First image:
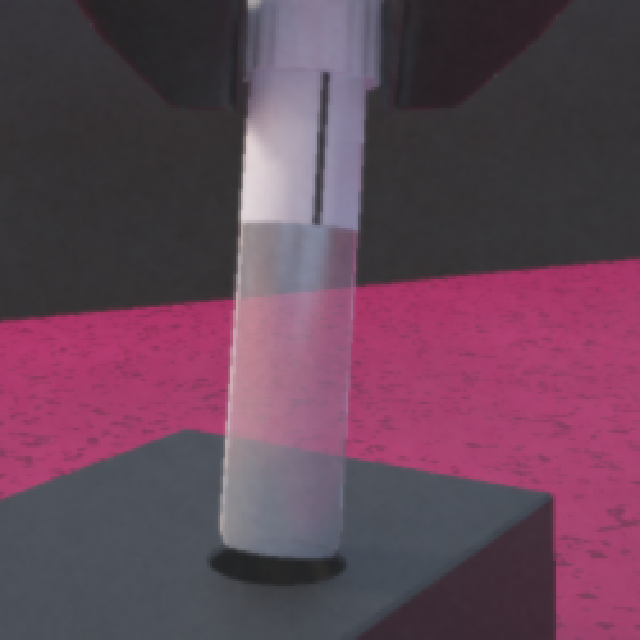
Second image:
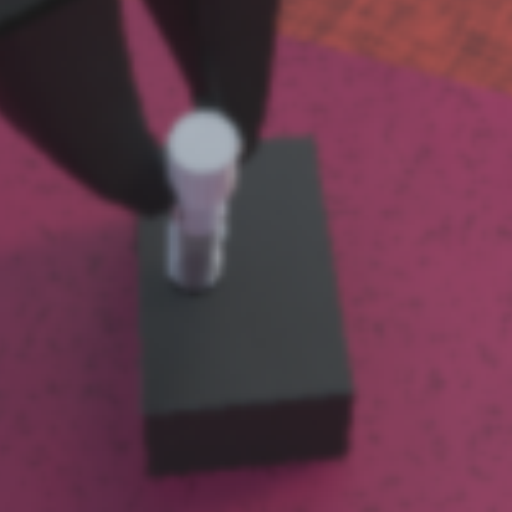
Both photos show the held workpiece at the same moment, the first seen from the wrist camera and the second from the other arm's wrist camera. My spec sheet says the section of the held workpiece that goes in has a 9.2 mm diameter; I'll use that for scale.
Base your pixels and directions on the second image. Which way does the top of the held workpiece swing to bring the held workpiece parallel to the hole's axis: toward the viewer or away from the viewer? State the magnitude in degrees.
11° away
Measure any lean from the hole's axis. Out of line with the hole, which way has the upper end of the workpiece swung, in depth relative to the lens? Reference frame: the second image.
Toward the lens
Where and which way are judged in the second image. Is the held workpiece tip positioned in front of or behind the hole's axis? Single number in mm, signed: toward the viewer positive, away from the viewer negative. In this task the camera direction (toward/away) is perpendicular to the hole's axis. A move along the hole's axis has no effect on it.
0.0
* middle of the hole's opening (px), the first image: [276, 560]
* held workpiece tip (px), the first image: [279, 548]
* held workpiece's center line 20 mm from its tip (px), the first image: [295, 283]
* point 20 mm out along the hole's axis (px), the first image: [276, 298]
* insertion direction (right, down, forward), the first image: [0.00, 1.00, -0.01]
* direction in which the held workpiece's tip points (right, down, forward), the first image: [-0.08, 0.98, -0.19]
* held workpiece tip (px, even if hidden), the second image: [194, 270]
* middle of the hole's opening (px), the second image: [195, 273]
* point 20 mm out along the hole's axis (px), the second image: [193, 209]
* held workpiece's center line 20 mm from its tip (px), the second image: [197, 223]
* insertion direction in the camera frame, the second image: [-0.06, 0.75, 0.66]
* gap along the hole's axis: 1.0 mm
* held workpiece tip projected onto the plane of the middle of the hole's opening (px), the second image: [194, 273]
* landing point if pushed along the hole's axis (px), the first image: [279, 561]
